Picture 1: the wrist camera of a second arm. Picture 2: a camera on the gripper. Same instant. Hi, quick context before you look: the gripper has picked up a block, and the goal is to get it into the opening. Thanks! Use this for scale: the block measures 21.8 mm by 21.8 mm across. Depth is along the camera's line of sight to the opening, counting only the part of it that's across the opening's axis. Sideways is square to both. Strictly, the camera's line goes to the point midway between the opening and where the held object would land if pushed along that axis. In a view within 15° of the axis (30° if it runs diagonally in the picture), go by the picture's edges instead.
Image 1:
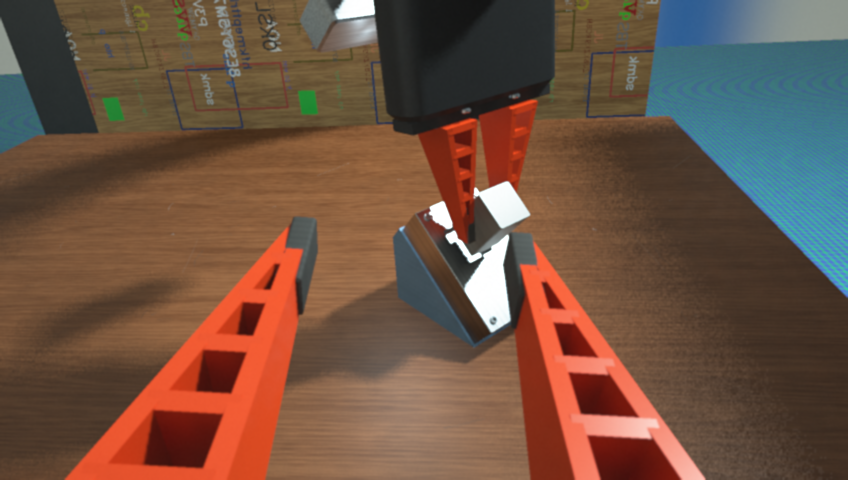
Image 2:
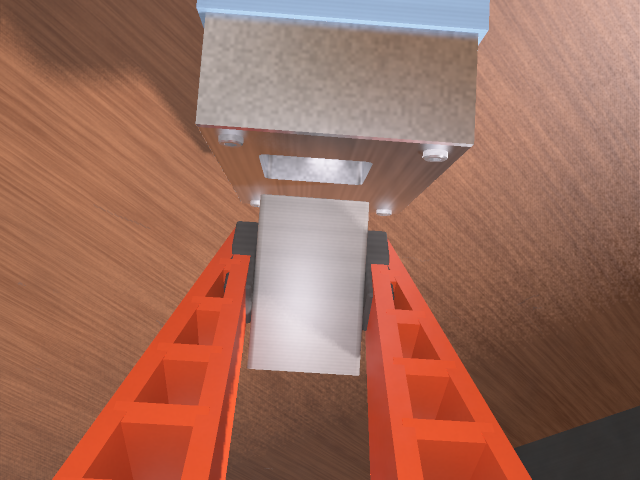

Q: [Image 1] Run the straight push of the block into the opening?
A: Yes. It's lined up and straight, so push it straight in.
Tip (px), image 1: (474,234)
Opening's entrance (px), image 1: (468,240)
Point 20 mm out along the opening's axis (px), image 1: (484,224)
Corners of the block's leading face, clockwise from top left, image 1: (450,224), (478,212), (499,243), (471,257)
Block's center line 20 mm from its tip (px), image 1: (491,217)
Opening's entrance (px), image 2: (314,170)
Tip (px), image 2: (313,206)
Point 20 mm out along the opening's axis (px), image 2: (308,262)
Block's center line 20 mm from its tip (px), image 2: (307,299)
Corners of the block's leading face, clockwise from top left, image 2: (260,193), (370,201), (357,217), (265,210)
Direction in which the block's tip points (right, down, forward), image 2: [0.07, -0.99, 0.11]
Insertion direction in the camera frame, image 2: [0.07, -0.99, 0.11]
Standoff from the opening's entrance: 8 mm
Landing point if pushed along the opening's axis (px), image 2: (315,170)
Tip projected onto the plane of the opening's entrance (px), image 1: (468,240)
